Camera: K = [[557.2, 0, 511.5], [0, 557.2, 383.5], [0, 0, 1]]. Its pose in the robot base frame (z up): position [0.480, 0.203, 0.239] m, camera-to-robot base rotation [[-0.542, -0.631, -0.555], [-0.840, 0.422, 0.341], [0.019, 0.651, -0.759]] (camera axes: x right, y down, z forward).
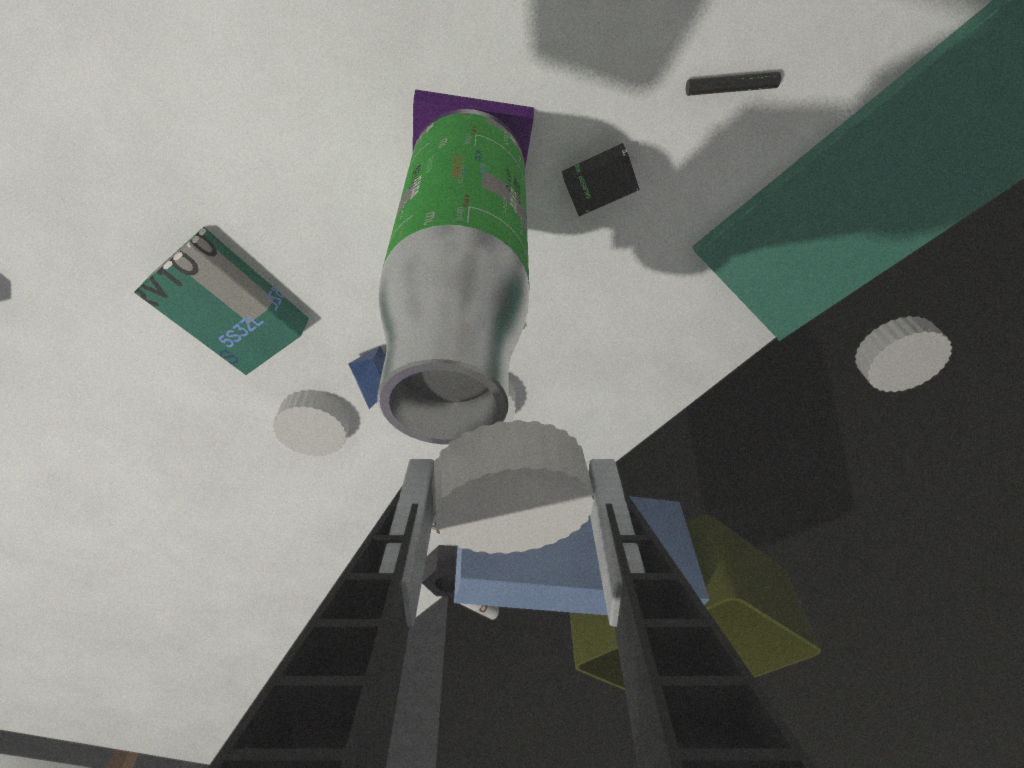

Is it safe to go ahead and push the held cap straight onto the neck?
Not yet. Tilt the held cap's rear end 6° to the left, pivoting on its leading end. Move the held cap 18 mm to the left and 13 mm nearer to the camera. Then guide it straight on.

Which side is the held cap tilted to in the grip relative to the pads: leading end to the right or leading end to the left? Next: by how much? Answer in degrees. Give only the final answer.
7° left

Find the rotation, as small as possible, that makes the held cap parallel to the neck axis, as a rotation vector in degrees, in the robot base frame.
[-6, 3, -1]

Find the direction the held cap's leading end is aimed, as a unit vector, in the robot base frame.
[0.14, 0.02, -0.99]

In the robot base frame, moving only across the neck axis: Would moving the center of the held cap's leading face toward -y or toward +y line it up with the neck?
+y
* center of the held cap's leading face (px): (509, 469)
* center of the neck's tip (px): (443, 407)
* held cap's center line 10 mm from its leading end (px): (513, 501)
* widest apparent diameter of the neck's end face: 126 px
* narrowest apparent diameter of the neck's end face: 80 px
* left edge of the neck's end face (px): (380, 404)
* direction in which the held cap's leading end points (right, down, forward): [-0.11, -0.72, 0.68]

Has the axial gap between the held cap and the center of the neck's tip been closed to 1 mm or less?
no
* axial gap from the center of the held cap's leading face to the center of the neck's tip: 9 mm
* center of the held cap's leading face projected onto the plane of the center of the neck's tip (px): (509, 441)
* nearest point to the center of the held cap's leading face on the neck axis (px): (440, 435)
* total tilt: 7°
